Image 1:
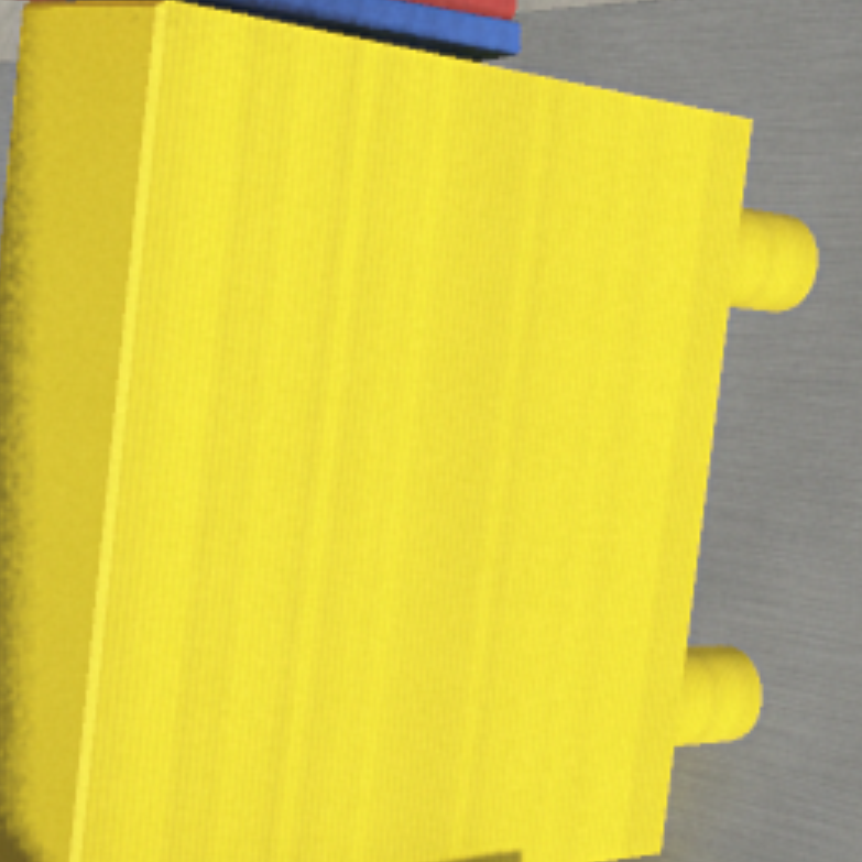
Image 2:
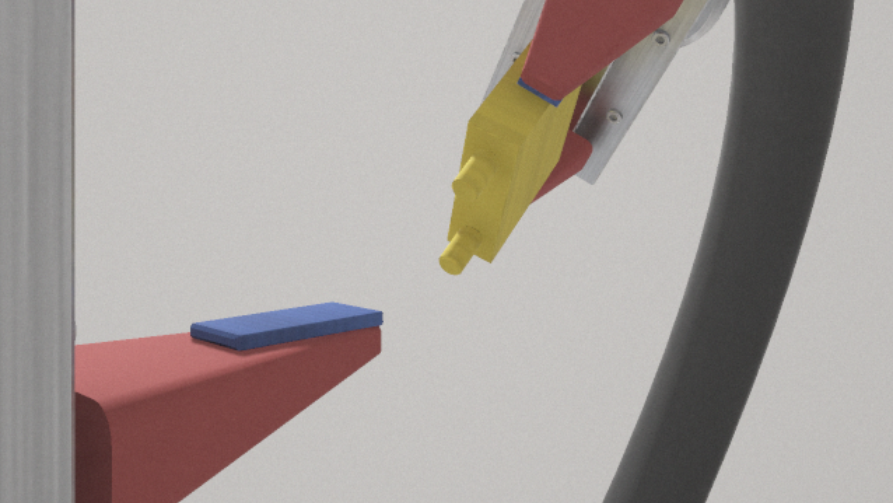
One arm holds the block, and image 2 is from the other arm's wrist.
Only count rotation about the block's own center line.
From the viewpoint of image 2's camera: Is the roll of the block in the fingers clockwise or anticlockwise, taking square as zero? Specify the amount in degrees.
8.3 deg anticlockwise
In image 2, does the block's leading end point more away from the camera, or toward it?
Toward
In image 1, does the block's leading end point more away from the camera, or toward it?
Away
